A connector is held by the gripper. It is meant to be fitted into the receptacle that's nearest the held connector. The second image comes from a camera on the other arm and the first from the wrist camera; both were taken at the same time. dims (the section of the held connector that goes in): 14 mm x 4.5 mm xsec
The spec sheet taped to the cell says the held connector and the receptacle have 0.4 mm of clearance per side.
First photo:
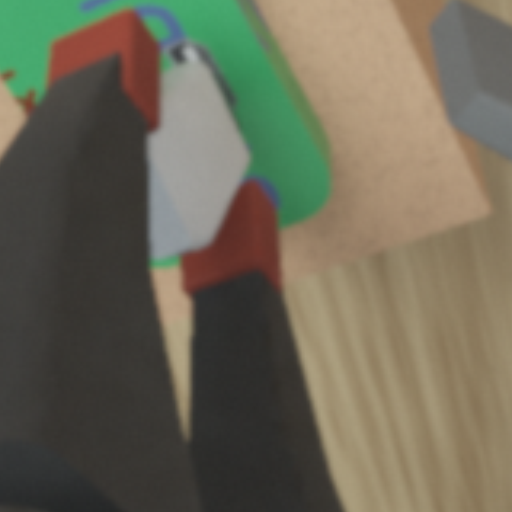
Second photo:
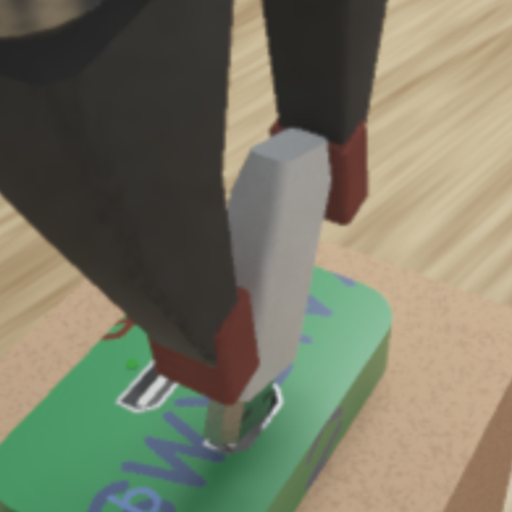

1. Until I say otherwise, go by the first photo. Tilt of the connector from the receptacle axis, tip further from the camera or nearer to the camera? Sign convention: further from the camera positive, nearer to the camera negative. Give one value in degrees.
14
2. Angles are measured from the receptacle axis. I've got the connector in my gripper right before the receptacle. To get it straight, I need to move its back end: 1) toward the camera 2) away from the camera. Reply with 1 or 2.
2
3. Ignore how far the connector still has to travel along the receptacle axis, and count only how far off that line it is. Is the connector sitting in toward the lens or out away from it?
out
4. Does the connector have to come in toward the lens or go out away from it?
in
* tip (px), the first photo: (215, 103)
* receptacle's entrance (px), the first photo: (204, 80)
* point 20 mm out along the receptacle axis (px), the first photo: (195, 152)
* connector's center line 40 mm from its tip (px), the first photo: (156, 193)
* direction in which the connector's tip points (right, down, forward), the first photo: [0.23, -0.32, 0.92]
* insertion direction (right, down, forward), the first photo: [0.10, -0.56, 0.82]
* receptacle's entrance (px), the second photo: (248, 417)
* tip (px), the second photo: (239, 423)
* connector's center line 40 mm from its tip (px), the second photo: (284, 174)
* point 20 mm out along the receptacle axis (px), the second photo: (249, 319)
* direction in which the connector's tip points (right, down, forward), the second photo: [-0.15, 0.94, 0.32]
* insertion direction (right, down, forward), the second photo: [0.01, 0.84, 0.54]
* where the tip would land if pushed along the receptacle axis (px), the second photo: (239, 433)
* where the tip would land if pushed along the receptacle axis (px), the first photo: (216, 96)
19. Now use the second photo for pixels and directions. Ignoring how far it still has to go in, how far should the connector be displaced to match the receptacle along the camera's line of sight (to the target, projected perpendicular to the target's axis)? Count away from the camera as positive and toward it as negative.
+3.0 mm
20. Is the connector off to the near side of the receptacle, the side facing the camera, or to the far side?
near
